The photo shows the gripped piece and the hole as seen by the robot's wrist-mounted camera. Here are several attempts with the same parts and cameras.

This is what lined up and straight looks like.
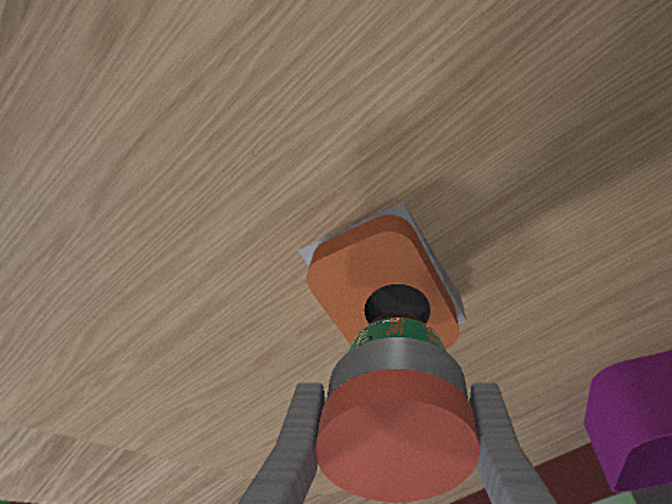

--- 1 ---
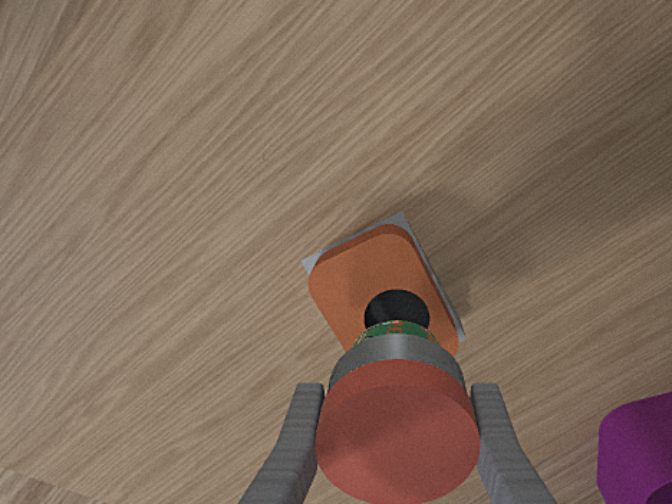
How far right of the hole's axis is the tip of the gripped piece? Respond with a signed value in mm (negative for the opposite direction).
0
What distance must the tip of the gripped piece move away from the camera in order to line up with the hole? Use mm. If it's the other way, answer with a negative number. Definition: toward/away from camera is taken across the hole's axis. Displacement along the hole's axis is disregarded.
-4
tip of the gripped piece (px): [396, 346]
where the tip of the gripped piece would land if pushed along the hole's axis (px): [396, 326]
